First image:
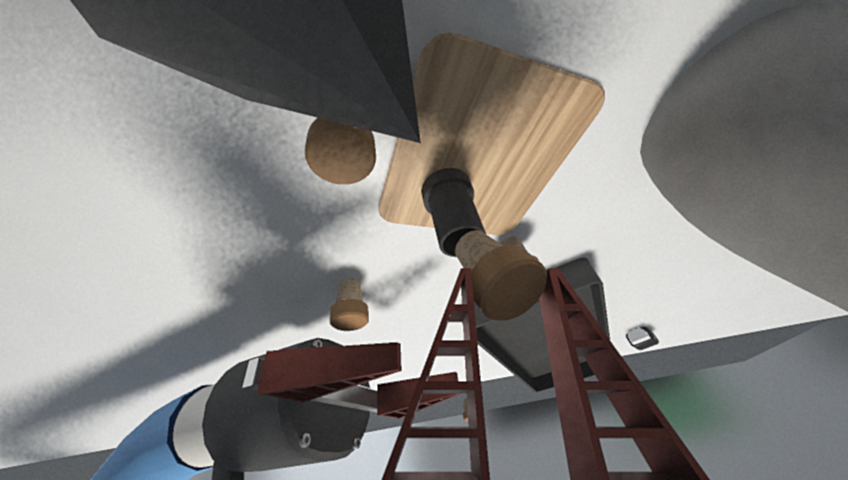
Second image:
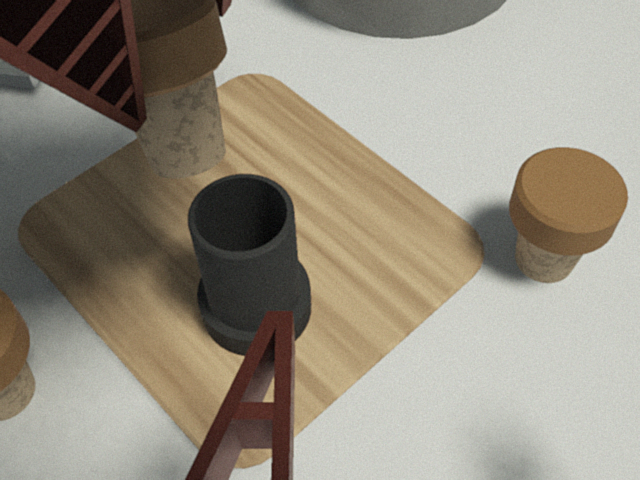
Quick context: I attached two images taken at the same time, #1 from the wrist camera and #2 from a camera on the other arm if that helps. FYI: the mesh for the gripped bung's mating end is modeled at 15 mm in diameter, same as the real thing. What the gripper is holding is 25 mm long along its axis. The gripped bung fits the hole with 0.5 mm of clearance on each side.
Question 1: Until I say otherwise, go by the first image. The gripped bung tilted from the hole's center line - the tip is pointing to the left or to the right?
Left
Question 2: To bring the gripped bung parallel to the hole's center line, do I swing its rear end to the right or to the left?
Left
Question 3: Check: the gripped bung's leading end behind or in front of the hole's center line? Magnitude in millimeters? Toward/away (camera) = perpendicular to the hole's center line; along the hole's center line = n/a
8.4 mm in front
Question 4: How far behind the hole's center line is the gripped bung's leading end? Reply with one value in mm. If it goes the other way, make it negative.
-8.4
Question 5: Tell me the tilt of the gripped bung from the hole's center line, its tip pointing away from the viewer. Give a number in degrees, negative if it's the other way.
12.4
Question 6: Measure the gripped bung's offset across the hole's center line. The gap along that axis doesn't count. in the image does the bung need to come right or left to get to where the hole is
left
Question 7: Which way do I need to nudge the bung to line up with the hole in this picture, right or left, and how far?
Left, 2.5 mm
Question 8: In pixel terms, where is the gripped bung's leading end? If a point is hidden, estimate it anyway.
(472, 247)
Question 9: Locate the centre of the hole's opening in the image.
(463, 242)
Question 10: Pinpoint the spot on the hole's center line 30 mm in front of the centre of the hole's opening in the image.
(485, 313)
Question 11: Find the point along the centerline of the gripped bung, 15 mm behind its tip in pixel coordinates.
(496, 272)
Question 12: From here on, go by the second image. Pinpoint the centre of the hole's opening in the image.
(240, 213)
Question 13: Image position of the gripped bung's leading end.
(188, 158)
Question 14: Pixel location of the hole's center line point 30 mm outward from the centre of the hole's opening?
(218, 84)
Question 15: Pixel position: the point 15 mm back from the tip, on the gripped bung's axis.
(163, 73)
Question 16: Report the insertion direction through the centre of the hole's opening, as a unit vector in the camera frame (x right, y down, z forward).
[0.02, 0.57, 0.82]
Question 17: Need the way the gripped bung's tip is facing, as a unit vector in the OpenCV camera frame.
[0.17, 0.80, 0.58]
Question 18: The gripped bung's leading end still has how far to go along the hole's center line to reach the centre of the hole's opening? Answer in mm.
9.7 mm
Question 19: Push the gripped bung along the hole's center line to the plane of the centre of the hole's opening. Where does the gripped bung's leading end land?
(197, 195)
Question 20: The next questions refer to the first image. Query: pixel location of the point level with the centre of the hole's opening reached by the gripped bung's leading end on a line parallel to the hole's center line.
(465, 226)
